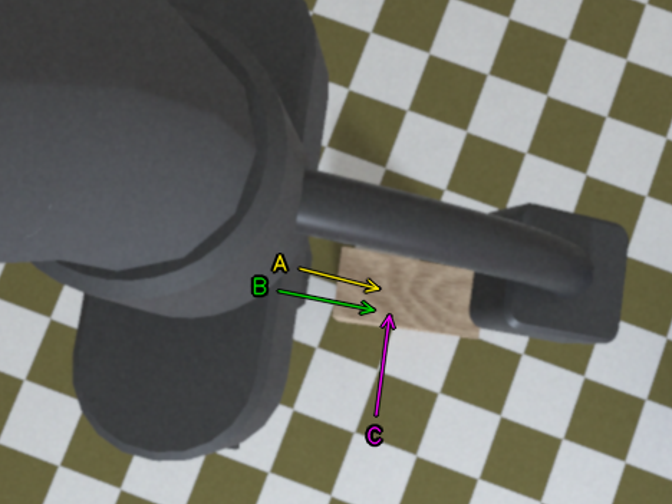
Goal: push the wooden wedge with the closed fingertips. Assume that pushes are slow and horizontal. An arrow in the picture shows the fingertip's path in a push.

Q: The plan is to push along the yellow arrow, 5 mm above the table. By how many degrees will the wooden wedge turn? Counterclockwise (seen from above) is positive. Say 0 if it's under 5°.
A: 0
